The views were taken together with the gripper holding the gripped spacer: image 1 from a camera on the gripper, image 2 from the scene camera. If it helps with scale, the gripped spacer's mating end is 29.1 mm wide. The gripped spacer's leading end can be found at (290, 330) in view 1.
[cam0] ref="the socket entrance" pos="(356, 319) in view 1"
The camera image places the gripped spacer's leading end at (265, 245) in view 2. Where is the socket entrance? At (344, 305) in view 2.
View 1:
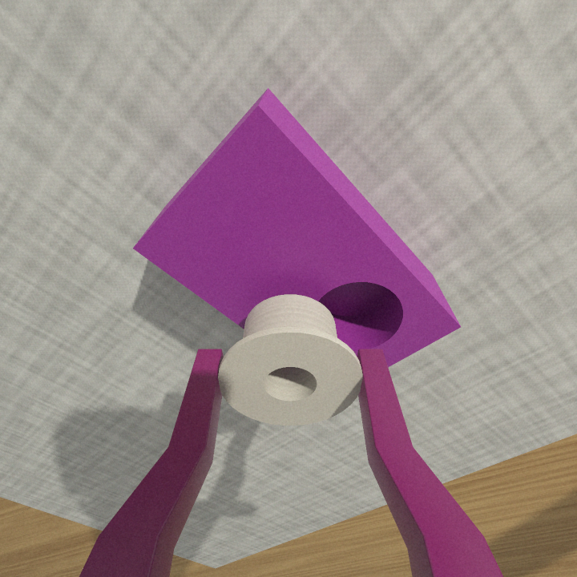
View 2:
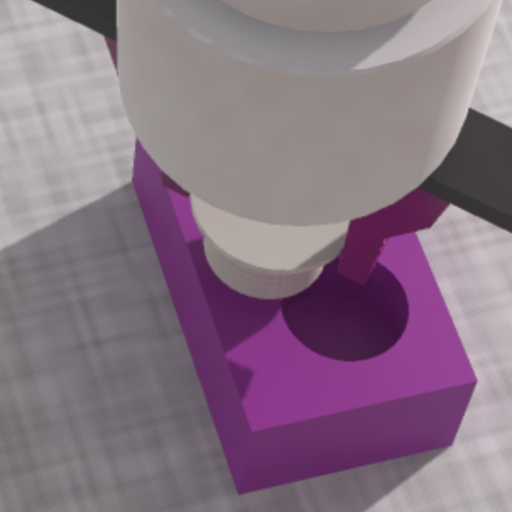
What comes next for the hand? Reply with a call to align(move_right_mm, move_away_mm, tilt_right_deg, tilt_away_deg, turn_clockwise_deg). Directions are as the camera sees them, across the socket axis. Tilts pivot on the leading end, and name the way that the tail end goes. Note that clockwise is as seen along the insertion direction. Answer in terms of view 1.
align(22.1, 3.6, -1, -1, 0)
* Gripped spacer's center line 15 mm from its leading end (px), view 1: (290, 366)
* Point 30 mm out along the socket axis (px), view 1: (371, 392)
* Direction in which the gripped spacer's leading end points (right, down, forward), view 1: [0.00, -0.60, 0.80]
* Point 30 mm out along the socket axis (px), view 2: (363, 234)
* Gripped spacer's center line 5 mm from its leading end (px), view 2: (268, 234)
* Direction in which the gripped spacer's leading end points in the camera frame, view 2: [-0.09, 0.51, 0.85]
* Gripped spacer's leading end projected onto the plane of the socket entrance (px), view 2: (262, 261)
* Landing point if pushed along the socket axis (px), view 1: (290, 315)
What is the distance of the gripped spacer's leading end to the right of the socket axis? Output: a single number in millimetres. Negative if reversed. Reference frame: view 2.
-21.4
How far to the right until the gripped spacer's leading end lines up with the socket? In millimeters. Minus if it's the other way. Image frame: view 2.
21.4
